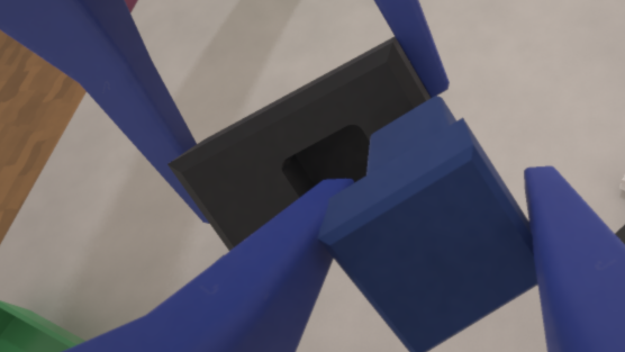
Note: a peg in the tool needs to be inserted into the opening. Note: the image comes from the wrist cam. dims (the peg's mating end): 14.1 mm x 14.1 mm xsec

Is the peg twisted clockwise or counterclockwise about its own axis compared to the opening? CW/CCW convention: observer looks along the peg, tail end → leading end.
counterclockwise
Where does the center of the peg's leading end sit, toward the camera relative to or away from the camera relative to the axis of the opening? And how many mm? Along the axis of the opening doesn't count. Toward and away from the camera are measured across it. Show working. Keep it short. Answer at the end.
Leading end at x=425, y=147, opening at x=340, y=179
Gap along the axis ≈ 3.2 mm
Pushed straight in, it lands at x=425, y=142
Its miss has a component of 56.8 px toward the camera
Scale that way ≈ 5.44 px/mm
Offset = 56.8 / 5.44 = 10.4 mm
Answer: toward, 10.4 mm
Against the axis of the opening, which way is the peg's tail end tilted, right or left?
right
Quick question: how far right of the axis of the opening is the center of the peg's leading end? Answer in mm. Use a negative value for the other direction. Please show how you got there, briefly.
Leading end at x=425, y=147, opening at x=340, y=179
Gap along the axis ≈ 3.2 mm
Pushed straight in, it lands at x=425, y=142
Its miss has a component of 71.9 px right
Scale that way ≈ 5.73 px/mm
Offset = 71.9 / 5.73 = 12.5 mm
Answer: 12.5
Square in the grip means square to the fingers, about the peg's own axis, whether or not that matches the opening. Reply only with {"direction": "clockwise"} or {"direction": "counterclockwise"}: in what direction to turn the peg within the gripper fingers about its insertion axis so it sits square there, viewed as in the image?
{"direction": "clockwise"}
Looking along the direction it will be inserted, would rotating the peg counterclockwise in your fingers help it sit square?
No
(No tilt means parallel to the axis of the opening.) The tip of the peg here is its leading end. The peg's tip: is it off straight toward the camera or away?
Toward, by 4°.
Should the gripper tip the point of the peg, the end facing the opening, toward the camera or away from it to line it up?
Away from it
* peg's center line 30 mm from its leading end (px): x=438, y=232
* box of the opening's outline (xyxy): [277, 120, 402, 236]
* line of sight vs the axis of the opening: 20 deg
